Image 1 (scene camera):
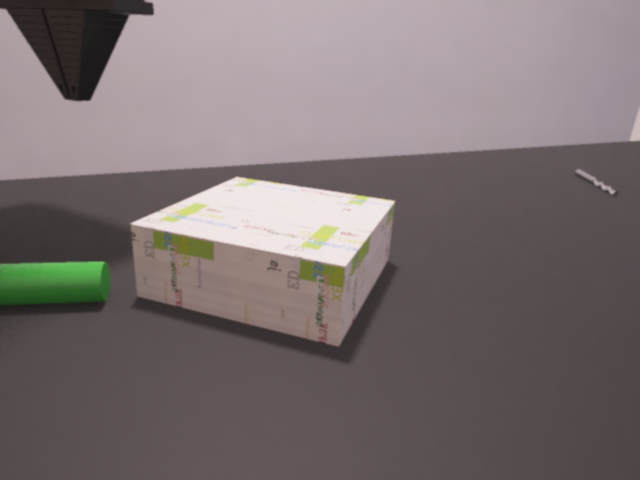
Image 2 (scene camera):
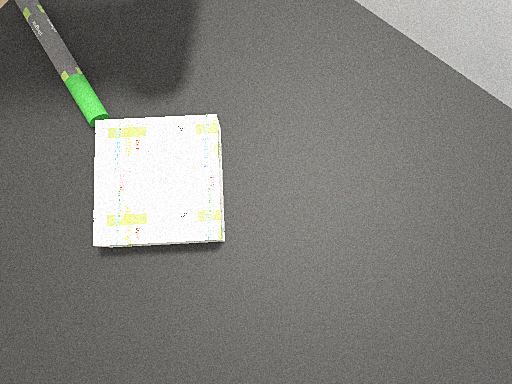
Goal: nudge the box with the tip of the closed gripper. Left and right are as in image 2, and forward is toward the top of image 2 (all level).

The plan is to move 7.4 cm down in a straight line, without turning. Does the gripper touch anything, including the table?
Yes.
